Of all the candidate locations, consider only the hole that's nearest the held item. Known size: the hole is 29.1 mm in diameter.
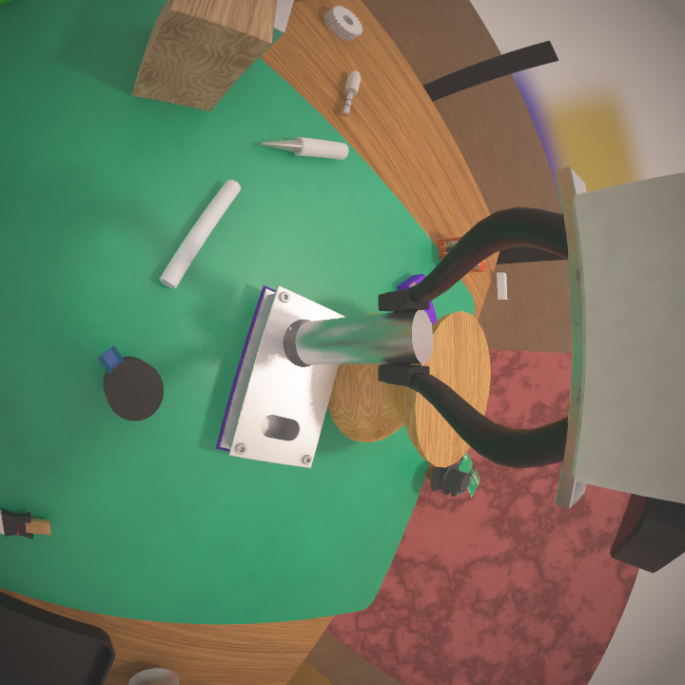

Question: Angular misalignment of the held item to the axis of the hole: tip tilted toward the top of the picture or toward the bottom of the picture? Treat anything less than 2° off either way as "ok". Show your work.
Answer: Tip at (310, 343)
50 mm back along its center line: (384, 338)
If it were straight, that would be at (366, 344)
The difference has a component of 6.1 px toward the top of the picture
At about 2.02 px/mm, that's 6.1 / 2.02 = 3.0 mm
Its tail end leans asin(3.0 / 50) = 3° that way, so its tip points toward the bottom of the picture
Answer: Down
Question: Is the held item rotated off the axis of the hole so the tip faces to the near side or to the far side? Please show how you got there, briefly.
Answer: Tip at (310, 343)
50 mm back along its center line: (384, 338)
If it were straight, that would be at (366, 344)
The difference has a component of 20.5 px to the far side
At about 1.48 px/mm, that's 20.5 / 1.48 = 13.9 mm
Its tail end leans asin(13.9 / 50) = 16° that way, so its tip points to the near side
Answer: Near side
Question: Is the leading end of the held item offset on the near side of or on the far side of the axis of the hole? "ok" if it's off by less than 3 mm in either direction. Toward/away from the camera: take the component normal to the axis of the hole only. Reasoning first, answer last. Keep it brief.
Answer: Tip at (310, 343), hole at (304, 343)
Gap along the axis ≈ 3.9 mm
Pushed straight in, it lands at (307, 343)
Its miss has a component of 2.8 px to the far side
Scale that way ≈ 1.41 px/mm
Offset = 2.8 / 1.41 = 2.0 mm
Answer: ok
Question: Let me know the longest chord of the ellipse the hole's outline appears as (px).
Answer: 48 px
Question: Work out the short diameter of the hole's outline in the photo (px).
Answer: 41 px
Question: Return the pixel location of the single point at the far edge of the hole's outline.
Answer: (324, 343)
